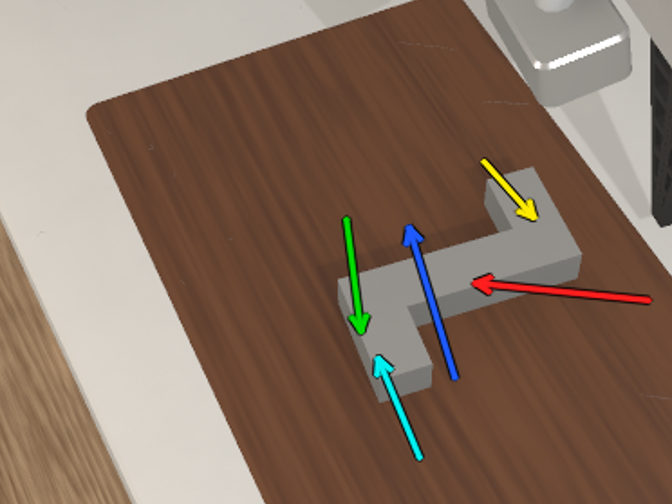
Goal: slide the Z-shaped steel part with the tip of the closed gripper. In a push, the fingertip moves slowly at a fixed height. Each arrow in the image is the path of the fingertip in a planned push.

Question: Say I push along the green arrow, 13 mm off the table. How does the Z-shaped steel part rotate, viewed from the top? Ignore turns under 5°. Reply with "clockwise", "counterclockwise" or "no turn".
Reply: counterclockwise

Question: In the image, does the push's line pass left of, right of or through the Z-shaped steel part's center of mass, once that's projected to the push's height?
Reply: Left of it

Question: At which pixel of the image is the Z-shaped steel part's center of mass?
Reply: (460, 278)

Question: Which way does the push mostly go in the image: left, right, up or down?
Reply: down
